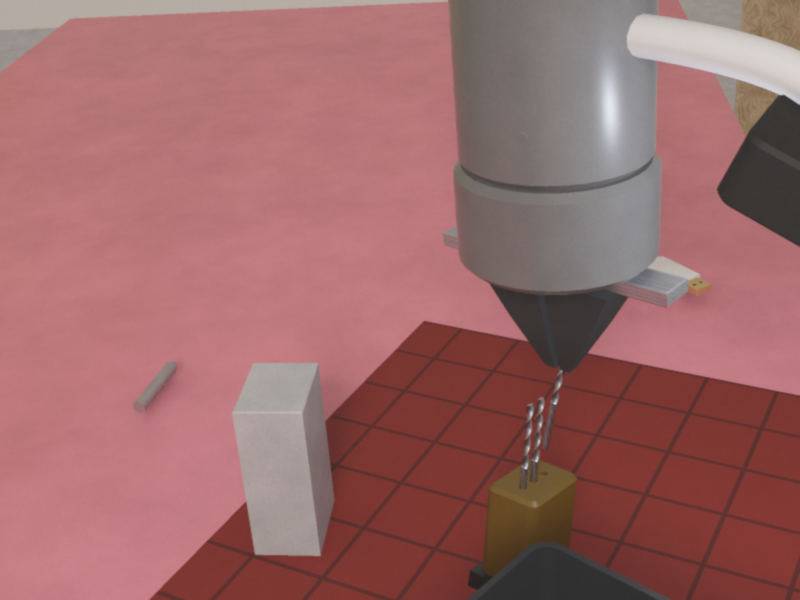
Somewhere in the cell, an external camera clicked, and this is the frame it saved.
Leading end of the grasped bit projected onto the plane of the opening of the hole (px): (542, 474)
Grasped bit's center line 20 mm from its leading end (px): (553, 406)
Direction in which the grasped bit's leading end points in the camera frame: [-0.12, 0.90, 0.41]
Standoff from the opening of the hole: 12 mm
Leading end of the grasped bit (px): (544, 448)

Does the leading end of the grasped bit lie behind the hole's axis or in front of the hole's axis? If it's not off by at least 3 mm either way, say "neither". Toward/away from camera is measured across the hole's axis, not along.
neither
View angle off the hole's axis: 61°
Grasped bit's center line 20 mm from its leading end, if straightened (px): (549, 404)
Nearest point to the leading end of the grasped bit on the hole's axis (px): (546, 447)
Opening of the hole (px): (543, 473)
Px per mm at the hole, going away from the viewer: 1.2

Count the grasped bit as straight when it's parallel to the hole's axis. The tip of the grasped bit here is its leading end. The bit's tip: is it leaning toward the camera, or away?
away

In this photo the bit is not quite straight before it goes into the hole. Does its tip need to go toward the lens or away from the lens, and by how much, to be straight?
Toward the lens, 3°
